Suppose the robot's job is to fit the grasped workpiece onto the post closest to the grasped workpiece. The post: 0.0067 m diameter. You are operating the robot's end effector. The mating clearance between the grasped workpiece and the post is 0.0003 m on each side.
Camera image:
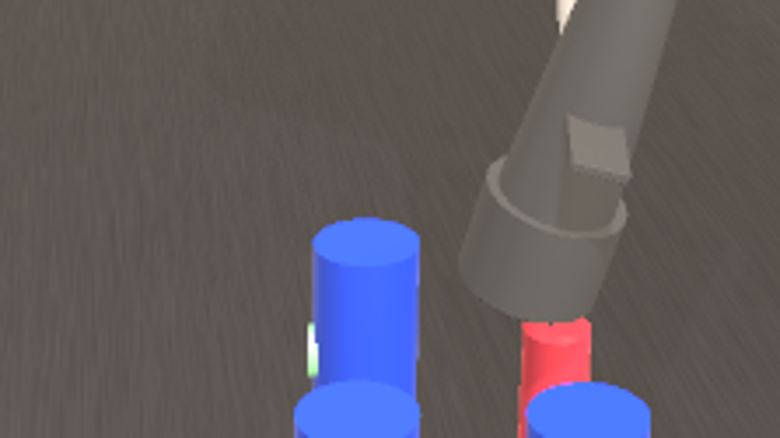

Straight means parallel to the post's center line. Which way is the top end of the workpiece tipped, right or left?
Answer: It's tipped right.
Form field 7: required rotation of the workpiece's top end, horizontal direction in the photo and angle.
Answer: Left, 15°
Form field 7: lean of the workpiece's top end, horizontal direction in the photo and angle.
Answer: Right, 15°
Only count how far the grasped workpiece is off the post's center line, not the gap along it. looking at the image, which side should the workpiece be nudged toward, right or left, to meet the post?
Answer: right
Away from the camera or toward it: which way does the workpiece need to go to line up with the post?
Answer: away
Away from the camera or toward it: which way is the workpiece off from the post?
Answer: toward
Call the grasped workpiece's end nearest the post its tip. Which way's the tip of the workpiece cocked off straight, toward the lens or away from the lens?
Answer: Away
